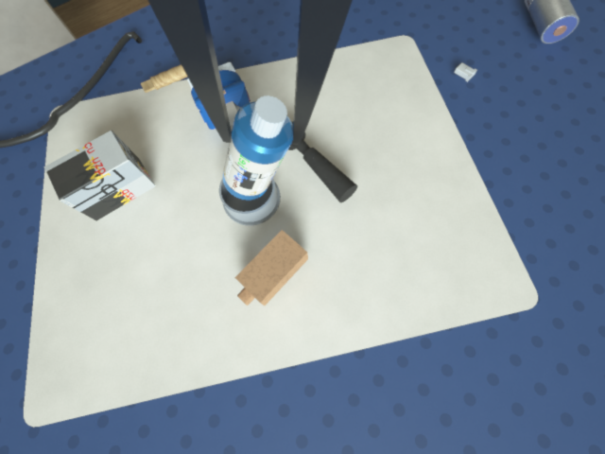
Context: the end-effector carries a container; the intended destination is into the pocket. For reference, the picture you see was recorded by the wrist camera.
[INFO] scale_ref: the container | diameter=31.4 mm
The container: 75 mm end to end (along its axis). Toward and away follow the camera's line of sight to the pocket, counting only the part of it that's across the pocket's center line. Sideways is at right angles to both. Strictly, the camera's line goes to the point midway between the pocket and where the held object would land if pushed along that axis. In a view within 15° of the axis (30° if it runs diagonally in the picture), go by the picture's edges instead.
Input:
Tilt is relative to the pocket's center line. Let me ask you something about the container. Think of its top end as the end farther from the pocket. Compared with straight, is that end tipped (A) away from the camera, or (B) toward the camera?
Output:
B
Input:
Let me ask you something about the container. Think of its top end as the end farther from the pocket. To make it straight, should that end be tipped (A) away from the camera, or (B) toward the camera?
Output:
A
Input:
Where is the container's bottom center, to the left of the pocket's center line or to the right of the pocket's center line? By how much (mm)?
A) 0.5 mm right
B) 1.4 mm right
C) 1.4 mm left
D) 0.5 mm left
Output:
B
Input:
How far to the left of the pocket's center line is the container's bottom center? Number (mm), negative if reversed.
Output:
-1.4
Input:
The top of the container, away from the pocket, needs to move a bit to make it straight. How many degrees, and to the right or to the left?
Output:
19.1° to the left
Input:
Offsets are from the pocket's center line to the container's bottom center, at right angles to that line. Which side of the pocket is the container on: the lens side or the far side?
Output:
the far side
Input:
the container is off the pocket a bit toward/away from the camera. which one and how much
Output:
away, 1.7 mm
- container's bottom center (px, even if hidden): x=245, y=180
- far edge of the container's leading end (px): x=239, y=162
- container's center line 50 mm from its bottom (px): x=260, y=139
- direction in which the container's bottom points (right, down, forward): [-0.33, 0.31, 0.89]
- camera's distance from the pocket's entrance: 22.6 cm
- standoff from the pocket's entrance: 7.1 mm
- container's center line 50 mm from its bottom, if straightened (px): x=225, y=134
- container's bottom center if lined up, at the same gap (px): x=244, y=182
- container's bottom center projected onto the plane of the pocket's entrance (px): x=247, y=185
